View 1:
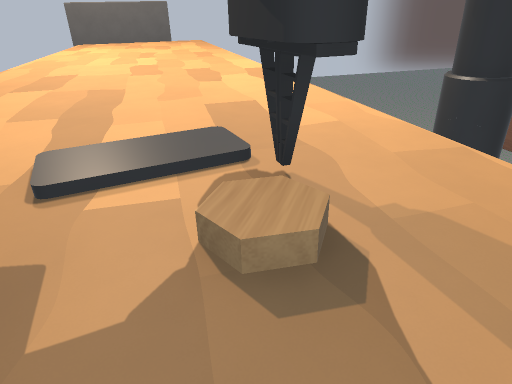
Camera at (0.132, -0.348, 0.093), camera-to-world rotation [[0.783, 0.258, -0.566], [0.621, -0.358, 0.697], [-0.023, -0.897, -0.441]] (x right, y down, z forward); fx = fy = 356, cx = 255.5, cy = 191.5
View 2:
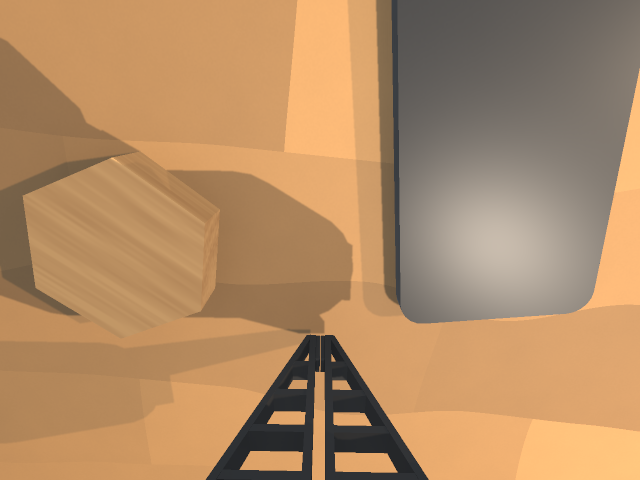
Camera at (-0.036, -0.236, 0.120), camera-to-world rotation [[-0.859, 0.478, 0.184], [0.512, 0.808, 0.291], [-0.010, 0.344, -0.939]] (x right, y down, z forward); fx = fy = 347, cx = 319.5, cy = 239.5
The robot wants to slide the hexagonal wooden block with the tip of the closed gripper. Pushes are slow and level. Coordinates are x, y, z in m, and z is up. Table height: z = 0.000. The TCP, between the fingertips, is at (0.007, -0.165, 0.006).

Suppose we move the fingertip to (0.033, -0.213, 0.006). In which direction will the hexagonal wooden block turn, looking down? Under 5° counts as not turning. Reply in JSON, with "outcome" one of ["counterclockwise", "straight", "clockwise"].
{"outcome": "straight"}

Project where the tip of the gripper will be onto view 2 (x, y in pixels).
(192, 274)

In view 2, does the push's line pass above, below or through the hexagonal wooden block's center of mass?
Through it

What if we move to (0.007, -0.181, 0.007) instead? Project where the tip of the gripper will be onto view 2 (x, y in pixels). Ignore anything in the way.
(298, 311)
